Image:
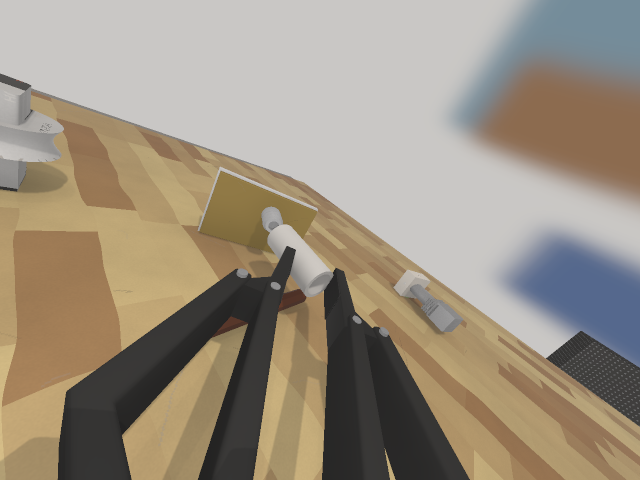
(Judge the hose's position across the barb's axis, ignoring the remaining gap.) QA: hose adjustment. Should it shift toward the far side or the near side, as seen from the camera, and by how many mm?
Near side, 2 mm
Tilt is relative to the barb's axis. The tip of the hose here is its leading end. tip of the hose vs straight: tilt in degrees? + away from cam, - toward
-15.1°
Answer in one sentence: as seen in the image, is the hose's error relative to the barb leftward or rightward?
Its error is rightward.
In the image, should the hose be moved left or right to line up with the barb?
Left
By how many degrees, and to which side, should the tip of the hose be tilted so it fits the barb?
17.4° to the right
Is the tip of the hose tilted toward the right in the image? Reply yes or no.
no
